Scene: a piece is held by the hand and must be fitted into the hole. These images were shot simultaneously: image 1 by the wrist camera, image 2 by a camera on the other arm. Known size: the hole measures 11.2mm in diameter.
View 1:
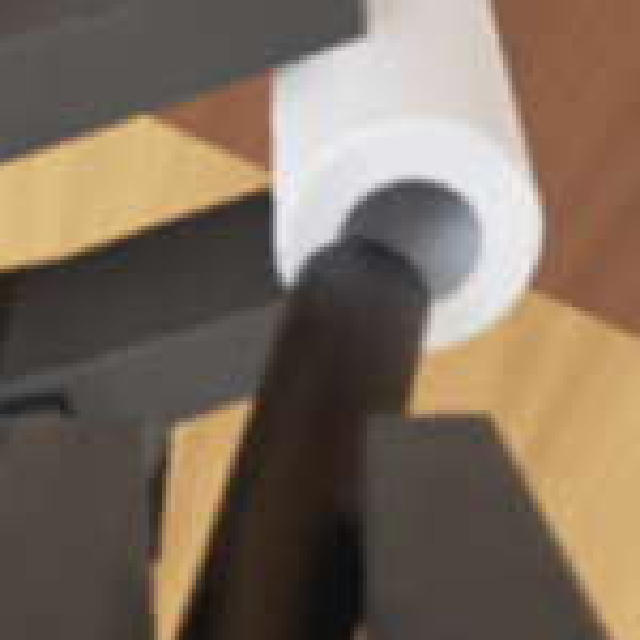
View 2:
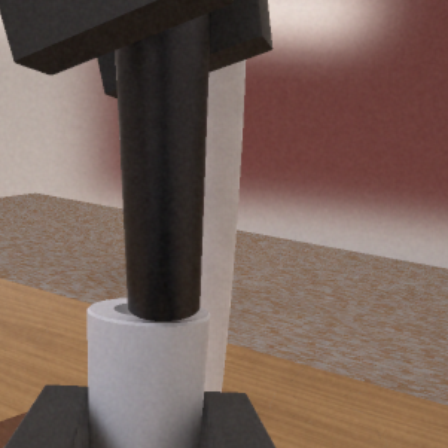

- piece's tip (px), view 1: [360, 301]
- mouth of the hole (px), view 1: [409, 246]
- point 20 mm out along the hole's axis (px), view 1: [432, 411]
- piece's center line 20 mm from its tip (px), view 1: [313, 471]
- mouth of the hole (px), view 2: [149, 309]
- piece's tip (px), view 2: [163, 306]
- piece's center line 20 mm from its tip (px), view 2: [163, 152]
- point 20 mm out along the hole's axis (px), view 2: [154, 163]
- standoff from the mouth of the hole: 1.5 mm
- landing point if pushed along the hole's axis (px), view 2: [163, 316]
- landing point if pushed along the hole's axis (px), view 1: [359, 289]
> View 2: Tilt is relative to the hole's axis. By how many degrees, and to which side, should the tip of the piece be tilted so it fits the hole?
3.2° to the left
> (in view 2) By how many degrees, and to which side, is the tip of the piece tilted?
3.2° to the right
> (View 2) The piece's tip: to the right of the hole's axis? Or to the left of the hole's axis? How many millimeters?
right, 2.2 mm
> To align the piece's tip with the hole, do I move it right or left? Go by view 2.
left
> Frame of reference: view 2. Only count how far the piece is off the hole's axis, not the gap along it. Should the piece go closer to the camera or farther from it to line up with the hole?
Farther
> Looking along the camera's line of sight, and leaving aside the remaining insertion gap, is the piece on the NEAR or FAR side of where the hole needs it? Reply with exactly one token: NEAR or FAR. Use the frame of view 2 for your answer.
NEAR
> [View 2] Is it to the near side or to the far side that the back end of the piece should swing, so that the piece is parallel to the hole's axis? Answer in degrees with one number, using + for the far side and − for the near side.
11.7
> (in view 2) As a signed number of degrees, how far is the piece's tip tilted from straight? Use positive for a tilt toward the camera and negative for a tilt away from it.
-11.7°
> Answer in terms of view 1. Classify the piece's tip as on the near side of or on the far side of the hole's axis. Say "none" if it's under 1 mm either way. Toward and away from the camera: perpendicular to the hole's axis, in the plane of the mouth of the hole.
far side
